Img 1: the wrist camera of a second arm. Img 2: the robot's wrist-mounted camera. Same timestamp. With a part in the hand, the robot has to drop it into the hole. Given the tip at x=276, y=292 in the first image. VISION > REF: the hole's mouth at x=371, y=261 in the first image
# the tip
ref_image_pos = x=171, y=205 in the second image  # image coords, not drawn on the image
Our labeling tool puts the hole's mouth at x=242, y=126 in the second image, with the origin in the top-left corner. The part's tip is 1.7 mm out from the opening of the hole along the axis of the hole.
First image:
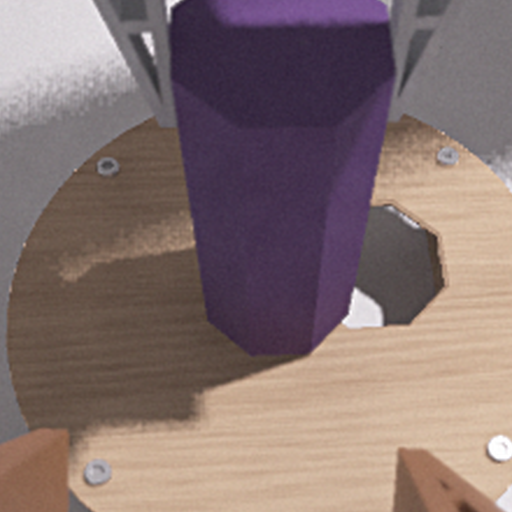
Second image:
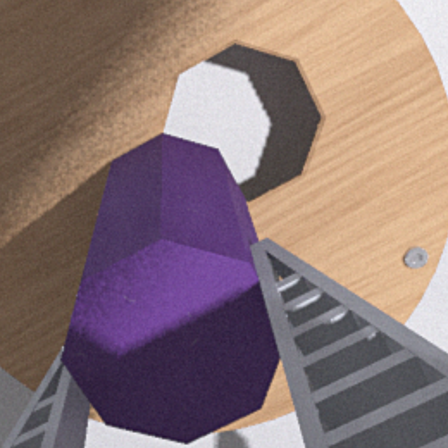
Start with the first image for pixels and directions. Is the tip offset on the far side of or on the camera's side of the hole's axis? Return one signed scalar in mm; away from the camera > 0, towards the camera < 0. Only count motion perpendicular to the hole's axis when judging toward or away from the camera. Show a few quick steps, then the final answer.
The first image: tip at x=276, y=292, hole at x=371, y=261
The second image: tip at x=171, y=205, hole at x=242, y=126
Let g be the gap along the axis, d the offset away from the first image's camera, and s the offset to the right in the first image
s ≈ -25.1 mm
In the first image it looks -13.4 mm out along the axis: 0.54 g + 0.84 d + 0.09 s = -13.4
In the second image it looks 11.5 mm out along the axis: 0.21 g - 0.97 d + 0.12 s = 11.5
Solving: g = 2.0 mm, d = -14.5 mm
So: -14.5
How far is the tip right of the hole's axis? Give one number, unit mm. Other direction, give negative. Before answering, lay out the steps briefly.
Tip at x=276, y=292, hole at x=371, y=261
Gap along the axis ≈ 1.7 mm
Pushed straight in, it lands at x=276, y=295
Its miss has a component of 90.0 px left
Scale that way ≈ 3.59 px/mm
Offset = 90.0 / 3.59 = 25.1 mm
So: -25.1
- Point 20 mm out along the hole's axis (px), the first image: x=380, y=220
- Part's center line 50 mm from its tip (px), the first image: x=279, y=177
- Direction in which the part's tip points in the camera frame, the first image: [-0.05, 0.40, 0.92]
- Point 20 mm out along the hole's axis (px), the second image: x=249, y=142
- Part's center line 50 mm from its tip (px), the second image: x=172, y=271
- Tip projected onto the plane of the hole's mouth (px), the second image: x=171, y=204
